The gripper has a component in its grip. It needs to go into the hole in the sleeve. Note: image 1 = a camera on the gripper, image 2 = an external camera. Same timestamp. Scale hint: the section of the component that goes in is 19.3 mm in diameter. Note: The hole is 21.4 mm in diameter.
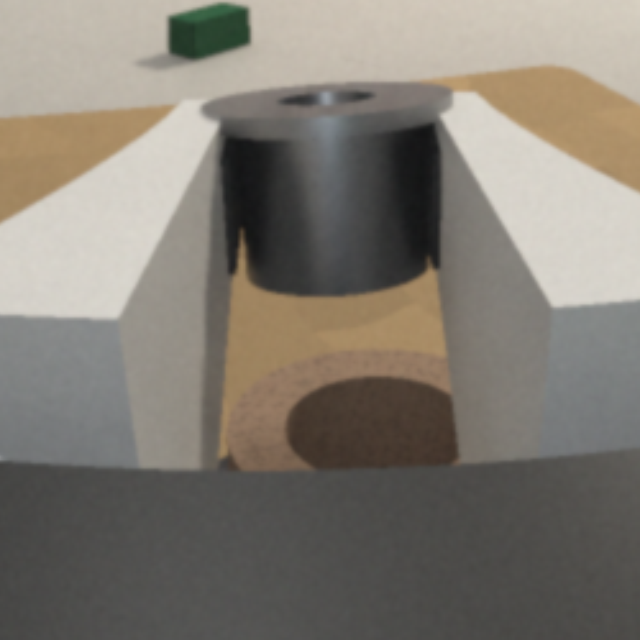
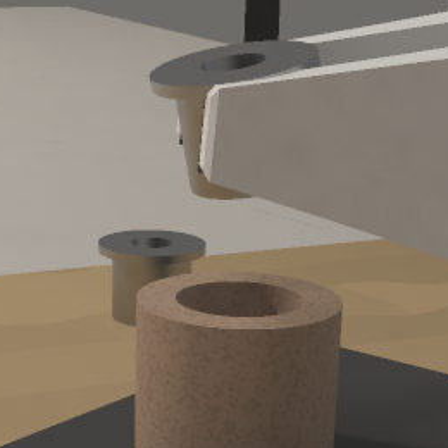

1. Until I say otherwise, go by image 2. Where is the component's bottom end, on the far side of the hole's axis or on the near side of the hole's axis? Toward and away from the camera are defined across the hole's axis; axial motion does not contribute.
near side
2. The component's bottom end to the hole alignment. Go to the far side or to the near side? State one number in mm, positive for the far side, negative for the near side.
4.6
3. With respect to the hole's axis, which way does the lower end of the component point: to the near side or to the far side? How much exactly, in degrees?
far side, 6°
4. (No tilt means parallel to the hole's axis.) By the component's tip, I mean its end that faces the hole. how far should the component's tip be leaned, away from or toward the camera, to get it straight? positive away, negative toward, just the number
-6°
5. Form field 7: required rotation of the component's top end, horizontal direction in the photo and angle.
Right, 10°
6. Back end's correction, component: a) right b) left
a
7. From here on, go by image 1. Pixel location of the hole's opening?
(379, 426)
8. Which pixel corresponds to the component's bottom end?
(337, 269)
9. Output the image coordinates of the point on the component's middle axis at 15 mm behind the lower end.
(328, 130)
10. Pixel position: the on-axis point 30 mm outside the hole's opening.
(384, 190)
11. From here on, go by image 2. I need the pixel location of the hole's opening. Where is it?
(239, 298)
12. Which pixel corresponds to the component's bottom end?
(250, 179)
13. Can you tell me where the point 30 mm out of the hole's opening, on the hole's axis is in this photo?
(246, 116)
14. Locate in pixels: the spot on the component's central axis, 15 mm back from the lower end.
(236, 84)
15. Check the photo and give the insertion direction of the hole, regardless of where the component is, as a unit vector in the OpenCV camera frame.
[-0.03, 0.92, 0.39]
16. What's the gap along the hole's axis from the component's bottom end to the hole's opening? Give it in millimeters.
21.0 mm
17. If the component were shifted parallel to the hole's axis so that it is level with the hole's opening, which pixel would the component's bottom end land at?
(245, 306)
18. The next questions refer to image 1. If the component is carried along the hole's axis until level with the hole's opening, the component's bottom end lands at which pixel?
(337, 427)
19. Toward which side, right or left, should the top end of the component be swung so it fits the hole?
right
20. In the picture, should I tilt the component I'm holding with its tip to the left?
Yes
